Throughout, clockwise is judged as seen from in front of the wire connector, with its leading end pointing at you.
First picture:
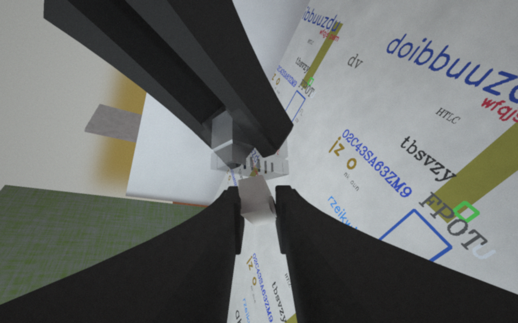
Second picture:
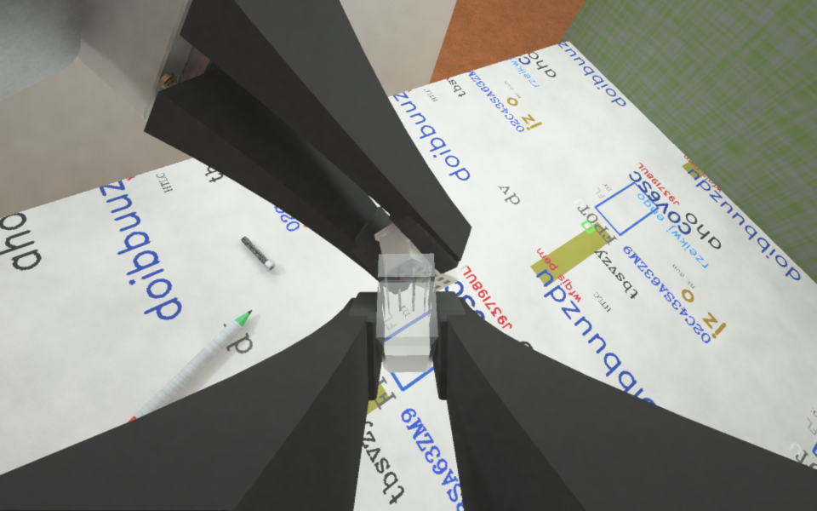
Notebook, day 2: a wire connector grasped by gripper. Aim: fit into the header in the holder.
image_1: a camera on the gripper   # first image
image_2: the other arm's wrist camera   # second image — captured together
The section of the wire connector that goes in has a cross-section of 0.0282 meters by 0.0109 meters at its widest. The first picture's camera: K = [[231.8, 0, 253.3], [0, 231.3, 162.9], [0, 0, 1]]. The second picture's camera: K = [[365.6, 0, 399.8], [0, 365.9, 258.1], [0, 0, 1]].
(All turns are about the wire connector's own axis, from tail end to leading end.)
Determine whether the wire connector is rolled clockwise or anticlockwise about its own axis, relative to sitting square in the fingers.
Clockwise
